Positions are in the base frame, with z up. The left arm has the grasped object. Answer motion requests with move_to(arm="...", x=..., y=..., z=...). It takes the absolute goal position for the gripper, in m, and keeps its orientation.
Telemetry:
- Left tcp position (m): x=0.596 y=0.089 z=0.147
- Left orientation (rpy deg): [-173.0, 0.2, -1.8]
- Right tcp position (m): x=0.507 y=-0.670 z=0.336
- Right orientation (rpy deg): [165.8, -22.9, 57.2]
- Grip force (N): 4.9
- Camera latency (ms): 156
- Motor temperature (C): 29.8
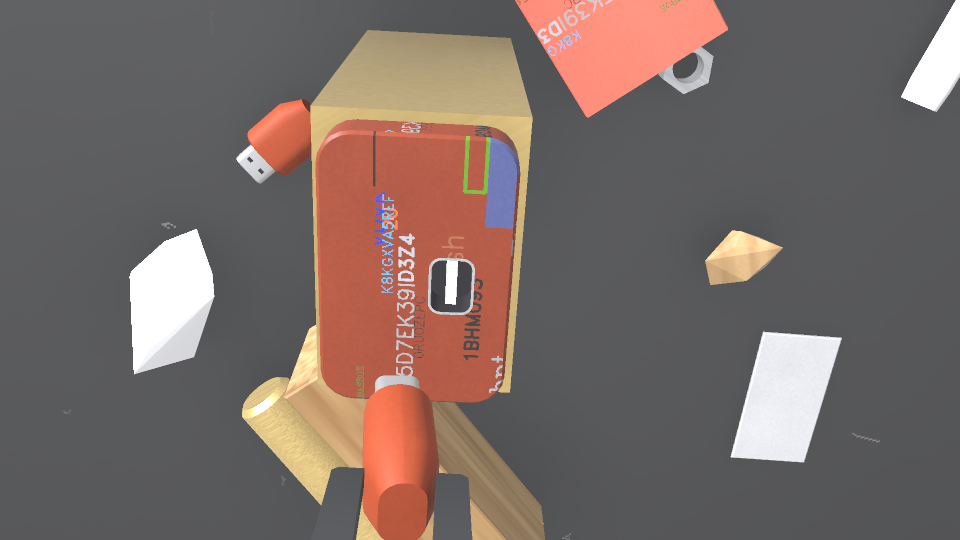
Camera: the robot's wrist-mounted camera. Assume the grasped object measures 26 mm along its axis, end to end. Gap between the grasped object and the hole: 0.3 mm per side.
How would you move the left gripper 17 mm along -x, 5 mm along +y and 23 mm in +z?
move_to(arm="left", x=0.579, y=0.094, z=0.170)
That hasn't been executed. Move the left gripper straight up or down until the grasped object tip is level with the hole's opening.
move_to(arm="left", x=0.596, y=0.089, z=0.119)
